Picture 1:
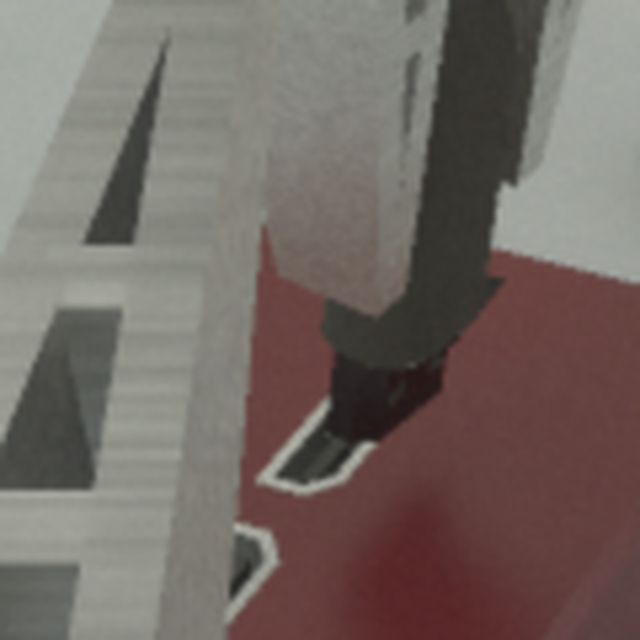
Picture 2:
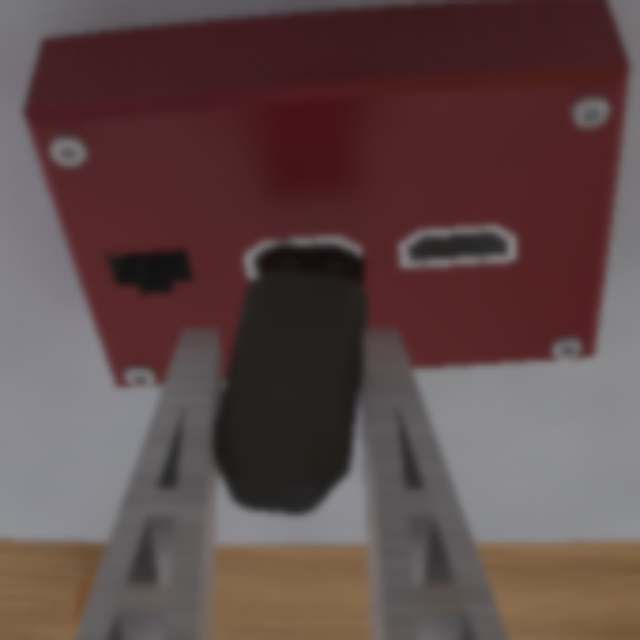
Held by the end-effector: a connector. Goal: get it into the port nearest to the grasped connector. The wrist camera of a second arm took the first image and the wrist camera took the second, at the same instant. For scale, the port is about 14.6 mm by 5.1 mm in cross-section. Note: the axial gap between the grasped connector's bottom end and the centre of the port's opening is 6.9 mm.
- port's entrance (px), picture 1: [337, 437]
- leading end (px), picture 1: [389, 408]
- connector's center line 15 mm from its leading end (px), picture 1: [409, 264]
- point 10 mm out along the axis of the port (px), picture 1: [331, 347]
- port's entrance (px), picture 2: [302, 256]
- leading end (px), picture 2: [314, 257]
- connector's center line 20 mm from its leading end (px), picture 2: [297, 359]
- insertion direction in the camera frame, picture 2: [0.00, -0.77, 0.64]
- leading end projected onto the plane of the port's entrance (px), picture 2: [314, 221]
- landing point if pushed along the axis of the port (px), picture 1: [393, 471]
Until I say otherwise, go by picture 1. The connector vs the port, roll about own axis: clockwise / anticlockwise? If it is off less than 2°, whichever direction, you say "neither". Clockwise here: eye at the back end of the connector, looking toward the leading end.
clockwise
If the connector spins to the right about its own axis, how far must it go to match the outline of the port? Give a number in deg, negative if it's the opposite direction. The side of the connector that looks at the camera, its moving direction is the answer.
6
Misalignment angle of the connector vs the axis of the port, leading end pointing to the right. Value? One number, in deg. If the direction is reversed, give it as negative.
-9
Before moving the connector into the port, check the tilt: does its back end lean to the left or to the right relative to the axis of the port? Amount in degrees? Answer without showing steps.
right, 9°
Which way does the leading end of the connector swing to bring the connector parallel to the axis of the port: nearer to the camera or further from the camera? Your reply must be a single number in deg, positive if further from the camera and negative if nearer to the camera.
2
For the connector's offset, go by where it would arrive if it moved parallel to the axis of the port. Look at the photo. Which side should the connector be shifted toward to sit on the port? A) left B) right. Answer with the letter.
A
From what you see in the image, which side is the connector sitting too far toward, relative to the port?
The right
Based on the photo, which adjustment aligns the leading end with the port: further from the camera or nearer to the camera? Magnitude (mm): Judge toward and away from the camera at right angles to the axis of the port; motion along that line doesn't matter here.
further, 5 mm
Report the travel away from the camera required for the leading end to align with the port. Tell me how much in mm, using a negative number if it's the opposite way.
5
